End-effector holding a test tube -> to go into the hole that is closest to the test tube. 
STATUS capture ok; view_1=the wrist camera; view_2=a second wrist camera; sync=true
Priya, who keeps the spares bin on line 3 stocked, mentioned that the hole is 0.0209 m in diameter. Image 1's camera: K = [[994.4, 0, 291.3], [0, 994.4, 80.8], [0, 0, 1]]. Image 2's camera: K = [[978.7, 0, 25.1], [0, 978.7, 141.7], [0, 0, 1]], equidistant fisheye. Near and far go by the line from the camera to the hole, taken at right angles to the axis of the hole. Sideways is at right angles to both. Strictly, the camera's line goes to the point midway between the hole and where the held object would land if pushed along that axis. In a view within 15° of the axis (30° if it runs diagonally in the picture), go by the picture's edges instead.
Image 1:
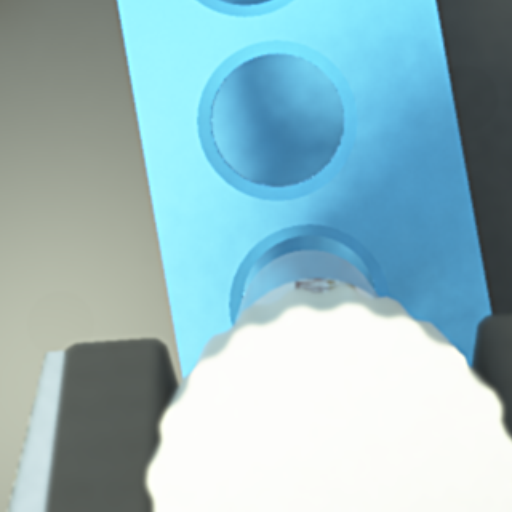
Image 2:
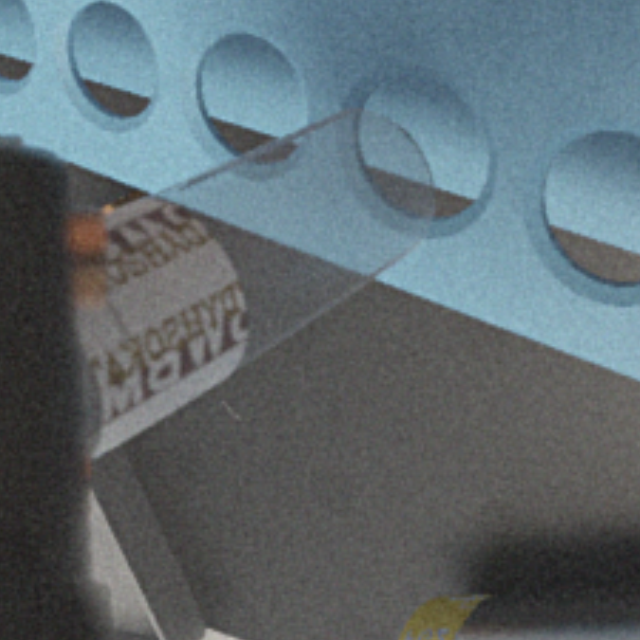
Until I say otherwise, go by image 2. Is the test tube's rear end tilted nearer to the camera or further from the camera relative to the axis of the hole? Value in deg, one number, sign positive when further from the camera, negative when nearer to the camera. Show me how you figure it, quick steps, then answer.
If it were straight, the test tube would be seen about 37° from end-on
It's seen about 38° from end-on
Its rear end leans 38 - 37 = 1° further from the camera, so its tip points nearer to the camera
=> 1

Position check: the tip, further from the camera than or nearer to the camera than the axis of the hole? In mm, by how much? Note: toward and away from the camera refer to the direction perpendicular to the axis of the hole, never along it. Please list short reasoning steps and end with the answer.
Tip at (370, 184), hole at (413, 153)
Gap along the axis ≈ 11.8 mm
Pushed straight in, it lands at (412, 153)
Its miss has a component of 1.0 px further from the camera
Scale that way ≈ 6.12 px/mm
Offset = 1.0 / 6.12 = 0.2 mm
=> further, 0.2 mm

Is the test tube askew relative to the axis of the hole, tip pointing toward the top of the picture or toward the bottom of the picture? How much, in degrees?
down, 4°
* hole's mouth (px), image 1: (309, 305)
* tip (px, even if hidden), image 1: (309, 320)
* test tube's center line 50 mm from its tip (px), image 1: (322, 405)
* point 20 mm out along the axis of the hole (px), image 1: (310, 336)
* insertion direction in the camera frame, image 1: [0.01, 0.02, 1.00]
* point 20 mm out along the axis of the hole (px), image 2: (339, 208)
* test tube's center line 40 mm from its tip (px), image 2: (148, 306)
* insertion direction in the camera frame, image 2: [0.73, -0.32, 0.60]
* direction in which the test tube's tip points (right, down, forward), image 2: [0.78, -0.27, 0.57]
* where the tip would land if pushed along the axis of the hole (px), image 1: (309, 303)
